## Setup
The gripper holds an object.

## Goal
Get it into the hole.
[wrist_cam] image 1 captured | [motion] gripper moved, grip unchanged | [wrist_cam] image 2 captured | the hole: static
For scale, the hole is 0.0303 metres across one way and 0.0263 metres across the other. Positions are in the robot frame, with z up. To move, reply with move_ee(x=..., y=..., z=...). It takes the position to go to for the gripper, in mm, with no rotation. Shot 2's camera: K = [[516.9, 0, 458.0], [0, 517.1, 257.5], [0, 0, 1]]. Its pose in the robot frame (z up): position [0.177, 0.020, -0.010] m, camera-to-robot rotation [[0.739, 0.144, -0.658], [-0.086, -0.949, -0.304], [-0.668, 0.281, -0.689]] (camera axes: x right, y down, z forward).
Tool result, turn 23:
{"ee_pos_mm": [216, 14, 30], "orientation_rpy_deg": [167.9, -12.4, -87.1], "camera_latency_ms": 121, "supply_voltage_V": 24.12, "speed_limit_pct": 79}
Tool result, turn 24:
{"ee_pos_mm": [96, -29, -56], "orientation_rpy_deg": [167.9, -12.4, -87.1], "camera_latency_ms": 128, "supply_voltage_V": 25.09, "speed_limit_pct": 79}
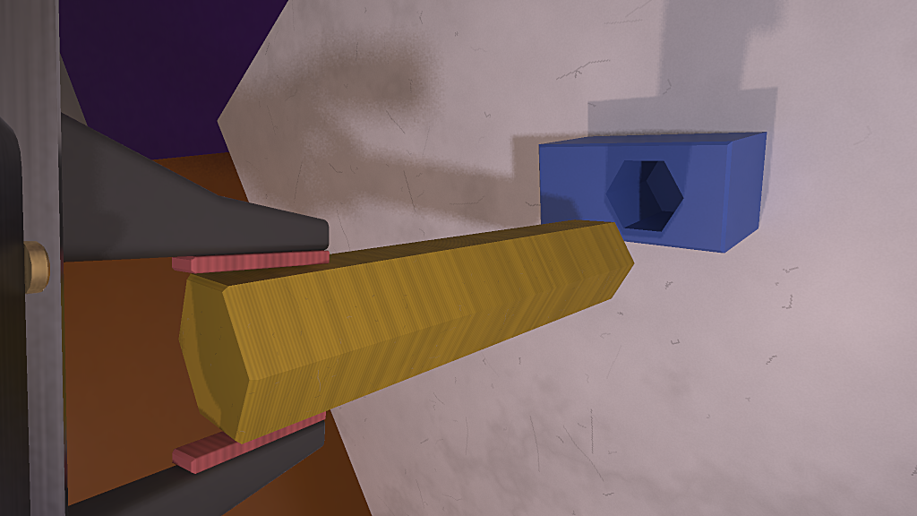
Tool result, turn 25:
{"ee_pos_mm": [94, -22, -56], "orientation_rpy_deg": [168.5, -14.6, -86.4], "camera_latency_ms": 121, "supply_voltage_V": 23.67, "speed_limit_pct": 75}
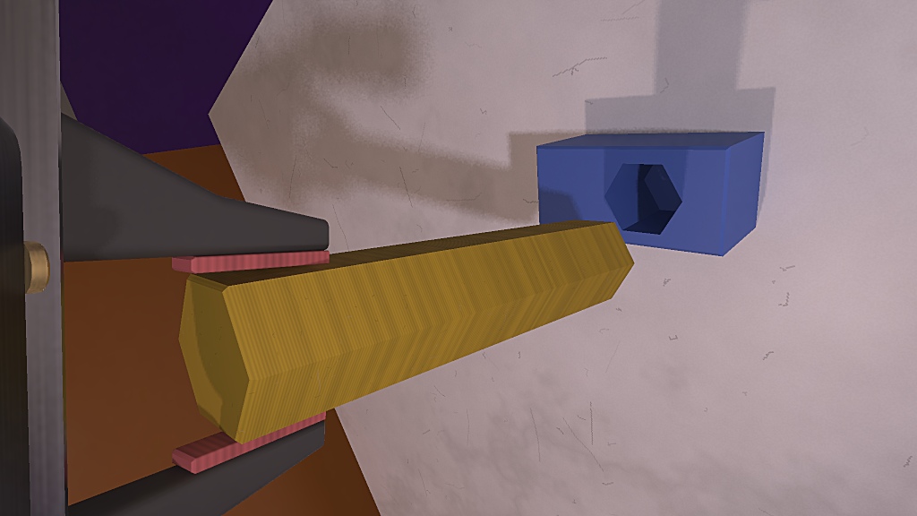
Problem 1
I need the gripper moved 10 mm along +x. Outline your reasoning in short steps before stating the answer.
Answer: Now at [94, -22, -56]
Move by [10, 0, 0]
x: 94 + 10 = 104
y: -22 + 0 = -22
z: -56 + 0 = -56
Answer: move_ee(x=104, y=-22, z=-56)
